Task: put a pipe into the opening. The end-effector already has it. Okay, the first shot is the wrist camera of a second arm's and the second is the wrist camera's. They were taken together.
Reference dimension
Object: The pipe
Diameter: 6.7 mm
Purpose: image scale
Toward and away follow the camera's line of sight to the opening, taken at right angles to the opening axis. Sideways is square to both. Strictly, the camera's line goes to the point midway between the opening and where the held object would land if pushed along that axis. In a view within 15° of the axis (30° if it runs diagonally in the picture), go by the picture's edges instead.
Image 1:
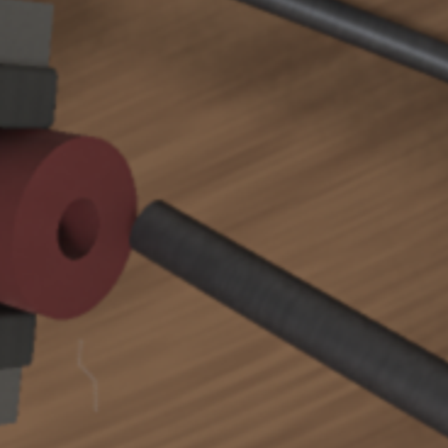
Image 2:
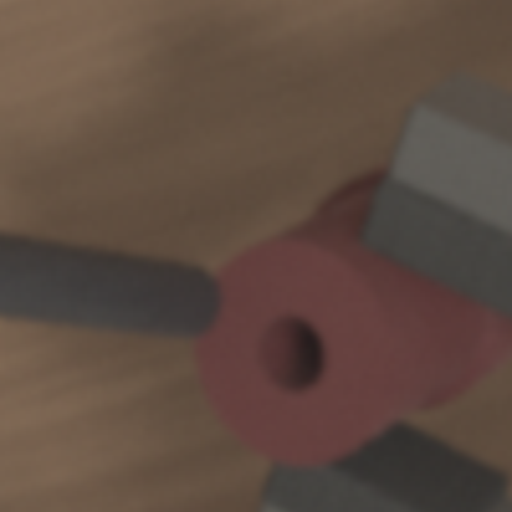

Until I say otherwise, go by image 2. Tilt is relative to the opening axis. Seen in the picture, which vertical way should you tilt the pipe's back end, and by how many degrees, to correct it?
Down, 15°

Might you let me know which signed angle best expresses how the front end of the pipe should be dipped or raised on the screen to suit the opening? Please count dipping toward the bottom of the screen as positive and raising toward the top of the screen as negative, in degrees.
-15°

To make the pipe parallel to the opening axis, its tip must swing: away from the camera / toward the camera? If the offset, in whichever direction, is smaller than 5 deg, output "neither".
toward

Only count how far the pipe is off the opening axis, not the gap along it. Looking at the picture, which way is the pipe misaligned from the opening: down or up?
Up

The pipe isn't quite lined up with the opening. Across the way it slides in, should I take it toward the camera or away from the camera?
toward

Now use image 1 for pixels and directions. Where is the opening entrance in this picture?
(78, 229)

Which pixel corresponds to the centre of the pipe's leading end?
(148, 225)

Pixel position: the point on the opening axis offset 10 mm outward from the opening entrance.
(150, 246)

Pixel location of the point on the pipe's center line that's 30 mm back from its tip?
(366, 352)

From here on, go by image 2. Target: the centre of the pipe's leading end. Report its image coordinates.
(189, 301)

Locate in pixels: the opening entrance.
(291, 354)

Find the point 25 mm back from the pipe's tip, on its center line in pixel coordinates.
(47, 281)

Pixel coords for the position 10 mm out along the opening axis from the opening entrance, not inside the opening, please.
(236, 385)

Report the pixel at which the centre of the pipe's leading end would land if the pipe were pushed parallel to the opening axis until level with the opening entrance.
(195, 298)

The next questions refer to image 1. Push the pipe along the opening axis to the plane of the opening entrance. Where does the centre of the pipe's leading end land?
(140, 223)
